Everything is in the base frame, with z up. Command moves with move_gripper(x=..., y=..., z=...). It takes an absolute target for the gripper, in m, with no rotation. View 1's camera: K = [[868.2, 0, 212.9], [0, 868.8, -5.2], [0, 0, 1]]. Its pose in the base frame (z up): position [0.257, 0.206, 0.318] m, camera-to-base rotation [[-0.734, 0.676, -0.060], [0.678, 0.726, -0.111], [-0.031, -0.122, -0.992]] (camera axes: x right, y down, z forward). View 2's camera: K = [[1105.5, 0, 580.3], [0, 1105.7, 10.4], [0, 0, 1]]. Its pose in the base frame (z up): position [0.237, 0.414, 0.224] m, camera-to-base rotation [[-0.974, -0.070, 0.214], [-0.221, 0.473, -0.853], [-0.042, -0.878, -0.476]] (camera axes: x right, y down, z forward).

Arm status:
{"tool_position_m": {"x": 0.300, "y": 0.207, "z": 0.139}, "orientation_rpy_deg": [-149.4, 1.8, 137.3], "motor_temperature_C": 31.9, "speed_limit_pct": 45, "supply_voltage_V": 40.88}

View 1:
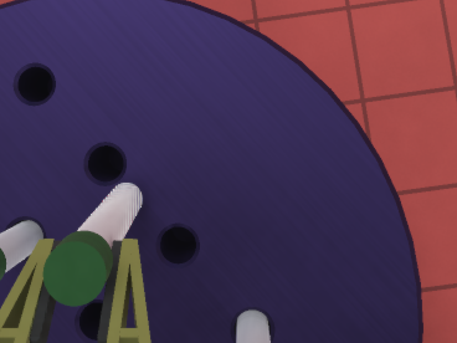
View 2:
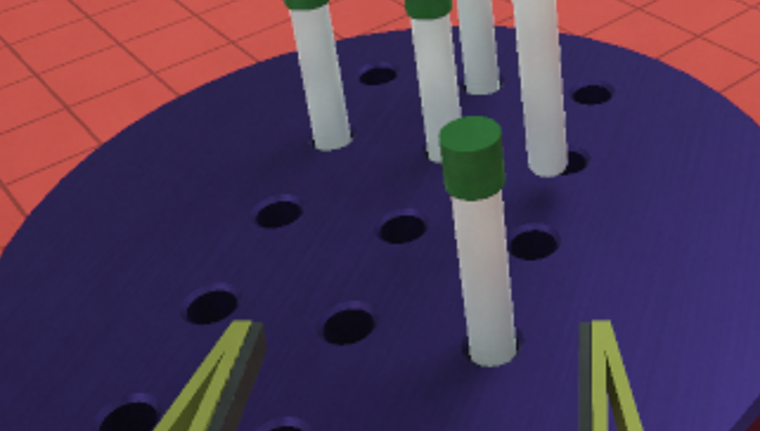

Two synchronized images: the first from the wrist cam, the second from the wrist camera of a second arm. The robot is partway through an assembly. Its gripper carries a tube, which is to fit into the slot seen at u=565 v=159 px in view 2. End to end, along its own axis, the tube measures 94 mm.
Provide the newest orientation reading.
[-149.4, 1.8, 137.3]
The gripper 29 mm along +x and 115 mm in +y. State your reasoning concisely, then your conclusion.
Now at {"x": 0.300, "y": 0.207, "z": 0.139}
Move by {"x": 0.029, "y": 0.115, "z": 0.000}
x: 0.300 + 0.029 = 0.329
y: 0.207 + 0.115 = 0.322
z: 0.139 + 0.000 = 0.139
Answer: move_gripper(x=0.329, y=0.322, z=0.139)
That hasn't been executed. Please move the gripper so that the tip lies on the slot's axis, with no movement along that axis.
move_gripper(x=0.299, y=0.195, z=0.139)
